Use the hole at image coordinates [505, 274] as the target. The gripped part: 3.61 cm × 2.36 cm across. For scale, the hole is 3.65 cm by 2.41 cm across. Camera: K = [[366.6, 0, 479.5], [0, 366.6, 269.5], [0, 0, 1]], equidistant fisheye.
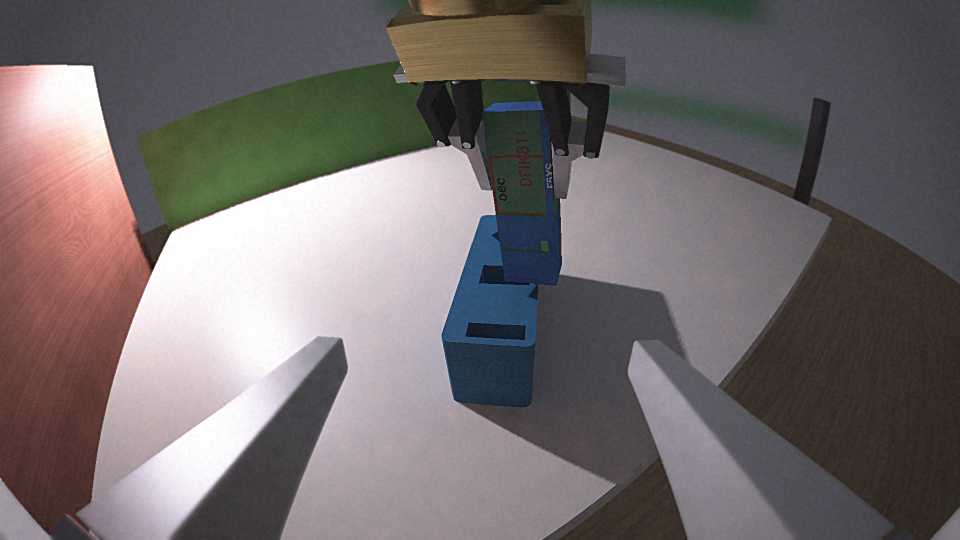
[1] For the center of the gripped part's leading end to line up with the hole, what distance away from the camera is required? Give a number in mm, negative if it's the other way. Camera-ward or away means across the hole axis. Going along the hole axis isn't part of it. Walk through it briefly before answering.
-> Tip at [533, 272], hole at [505, 274]
Gap along the axis ≈ 10.0 mm
Pushed straight in, it lands at [533, 284]
Its miss has a component of 9.4 px toward the camera
Scale that way ≈ 0.8 px/mm
Offset = 9.4 / 0.8 = 11.8 mm
=> +11.8

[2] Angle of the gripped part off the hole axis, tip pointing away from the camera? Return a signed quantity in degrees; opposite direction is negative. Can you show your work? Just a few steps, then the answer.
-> Tip at [533, 272]
50 mm back along its center line: [528, 209]
If it were straight, that would be at [535, 207]
The difference has a component of 1.8 px toward the camera
At about 0.66 px/mm, that's 1.8 / 0.66 = 2.7 mm
Its tail end leans asin(2.7 / 50) = 3° that way, so its tip points away from the camera
=> +3

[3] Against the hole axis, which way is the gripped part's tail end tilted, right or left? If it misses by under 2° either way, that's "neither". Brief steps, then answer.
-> Tip at [533, 272]
50 mm back along its center line: [528, 209]
If it were straight, that would be at [535, 207]
The difference has a component of 6.3 px left
At about 1.59 px/mm, that's 6.3 / 1.59 = 4.0 mm
Its tail end leans asin(4.0 / 50) = 5° that way, so its tip points right
=> left

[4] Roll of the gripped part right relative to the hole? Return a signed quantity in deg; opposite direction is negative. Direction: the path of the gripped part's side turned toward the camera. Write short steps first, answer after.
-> Across its tip, its midline runs from [509, 270] to [559, 275]
Matched to the hole, that would run from [508, 273] to [559, 272]
So it's rolled about 11° left
=> -11

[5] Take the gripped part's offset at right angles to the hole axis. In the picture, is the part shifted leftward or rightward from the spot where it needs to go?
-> It's shifted rightward.

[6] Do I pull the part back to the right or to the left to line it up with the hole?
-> left

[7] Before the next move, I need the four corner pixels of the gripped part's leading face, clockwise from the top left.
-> [513, 260], [561, 264], [556, 285], [504, 280]

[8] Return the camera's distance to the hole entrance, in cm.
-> 27.3 cm

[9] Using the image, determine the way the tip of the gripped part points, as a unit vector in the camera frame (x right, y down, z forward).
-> [0.14, 0.79, 0.59]
